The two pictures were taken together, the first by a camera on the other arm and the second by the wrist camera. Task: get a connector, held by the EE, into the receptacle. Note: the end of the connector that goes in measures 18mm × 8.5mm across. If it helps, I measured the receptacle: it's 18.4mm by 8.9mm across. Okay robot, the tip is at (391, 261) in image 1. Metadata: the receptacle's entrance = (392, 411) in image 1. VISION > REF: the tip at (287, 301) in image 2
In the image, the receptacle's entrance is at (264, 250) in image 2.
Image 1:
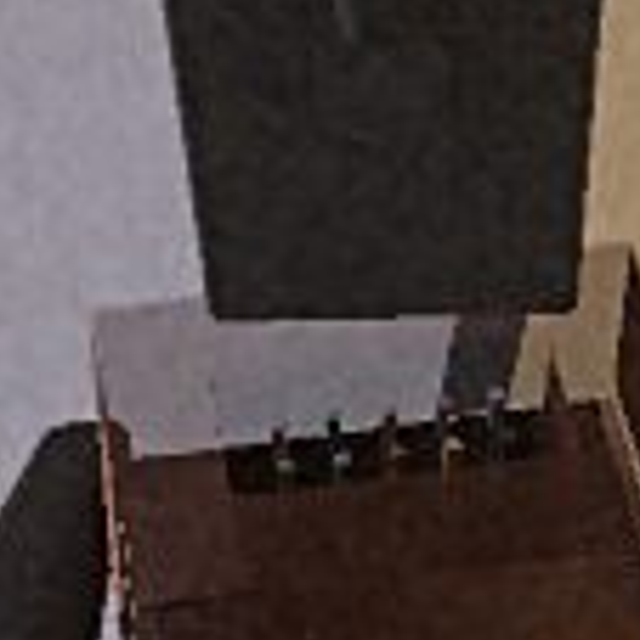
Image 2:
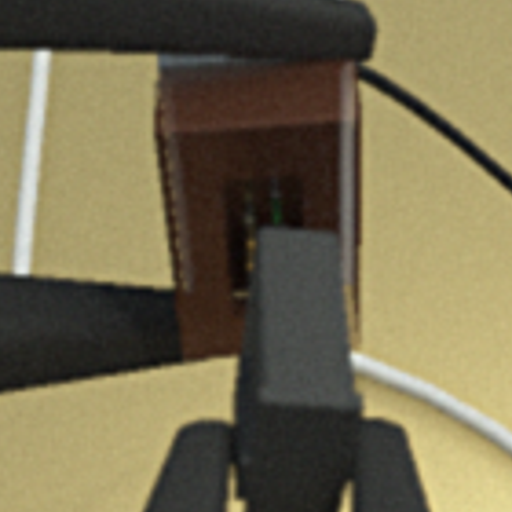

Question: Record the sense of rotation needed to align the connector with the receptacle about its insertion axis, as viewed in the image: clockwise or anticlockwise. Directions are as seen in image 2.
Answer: anticlockwise

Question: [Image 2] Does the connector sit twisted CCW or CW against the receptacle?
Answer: It sits twisted 9° CW.

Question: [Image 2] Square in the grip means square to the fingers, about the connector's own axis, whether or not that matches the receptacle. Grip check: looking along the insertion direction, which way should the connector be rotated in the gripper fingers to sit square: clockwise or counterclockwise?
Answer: Counterclockwise

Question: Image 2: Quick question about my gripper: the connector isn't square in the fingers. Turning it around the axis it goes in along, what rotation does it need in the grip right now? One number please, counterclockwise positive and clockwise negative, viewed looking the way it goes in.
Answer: 9°

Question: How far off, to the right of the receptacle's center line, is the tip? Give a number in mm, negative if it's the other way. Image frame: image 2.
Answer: 2

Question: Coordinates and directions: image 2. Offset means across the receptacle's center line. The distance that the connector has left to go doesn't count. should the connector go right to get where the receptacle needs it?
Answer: no
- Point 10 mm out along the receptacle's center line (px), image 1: (391, 276)
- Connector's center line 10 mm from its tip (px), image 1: (386, 103)
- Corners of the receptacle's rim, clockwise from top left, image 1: (211, 373), (545, 329), (582, 451), (229, 498)
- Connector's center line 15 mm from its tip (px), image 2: (292, 392)
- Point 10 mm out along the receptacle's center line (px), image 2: (267, 305)
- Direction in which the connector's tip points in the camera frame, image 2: [0.00, -0.74, 0.67]
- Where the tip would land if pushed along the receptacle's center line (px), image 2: (284, 252)
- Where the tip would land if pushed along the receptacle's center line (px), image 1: (393, 381)

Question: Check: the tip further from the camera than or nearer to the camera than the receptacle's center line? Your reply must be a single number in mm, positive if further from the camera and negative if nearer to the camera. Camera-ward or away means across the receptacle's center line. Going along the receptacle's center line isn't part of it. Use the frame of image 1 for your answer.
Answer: 2

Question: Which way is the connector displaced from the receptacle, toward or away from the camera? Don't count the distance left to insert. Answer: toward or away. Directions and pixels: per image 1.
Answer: away
